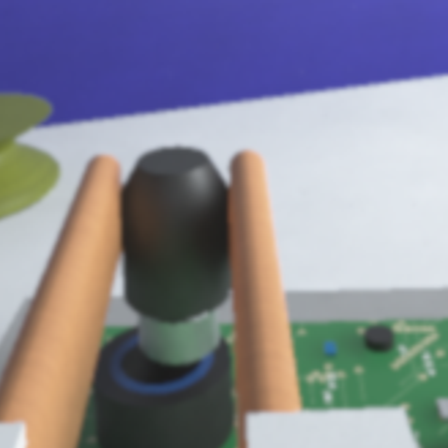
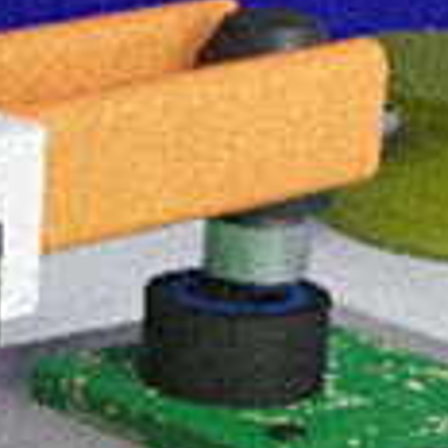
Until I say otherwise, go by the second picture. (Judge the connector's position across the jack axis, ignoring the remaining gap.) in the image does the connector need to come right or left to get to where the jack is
left
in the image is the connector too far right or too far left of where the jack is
too far right
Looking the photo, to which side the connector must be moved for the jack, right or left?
Left
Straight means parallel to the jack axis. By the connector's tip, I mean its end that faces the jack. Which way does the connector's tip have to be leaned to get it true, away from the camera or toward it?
Toward
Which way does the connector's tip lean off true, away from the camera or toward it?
Away
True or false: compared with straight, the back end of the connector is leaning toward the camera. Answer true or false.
true
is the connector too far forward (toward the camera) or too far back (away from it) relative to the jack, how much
too far forward, 3.5 mm
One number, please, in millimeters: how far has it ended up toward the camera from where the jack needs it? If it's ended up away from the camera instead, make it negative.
+3.5 mm
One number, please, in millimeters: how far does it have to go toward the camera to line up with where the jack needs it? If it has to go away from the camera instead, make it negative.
-3.5 mm
